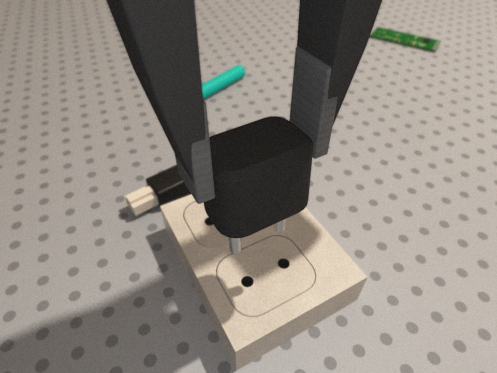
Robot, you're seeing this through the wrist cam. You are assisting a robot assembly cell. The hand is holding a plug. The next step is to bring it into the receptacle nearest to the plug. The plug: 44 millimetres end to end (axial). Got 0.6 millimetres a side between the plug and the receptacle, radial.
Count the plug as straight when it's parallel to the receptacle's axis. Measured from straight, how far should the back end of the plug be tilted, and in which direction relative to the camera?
3°, toward the camera

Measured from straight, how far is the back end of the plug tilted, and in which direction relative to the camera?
3°, away from the camera

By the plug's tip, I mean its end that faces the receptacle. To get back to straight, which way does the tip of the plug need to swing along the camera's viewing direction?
Away from the camera

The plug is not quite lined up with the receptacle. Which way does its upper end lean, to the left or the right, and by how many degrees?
To the left, 3°

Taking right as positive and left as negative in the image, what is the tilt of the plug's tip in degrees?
3°

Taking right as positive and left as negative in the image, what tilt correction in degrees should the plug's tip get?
-3°

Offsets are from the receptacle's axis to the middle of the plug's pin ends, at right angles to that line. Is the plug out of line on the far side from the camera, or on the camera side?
On the camera side, 6.1 mm.

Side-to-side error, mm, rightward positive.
-4.0 mm
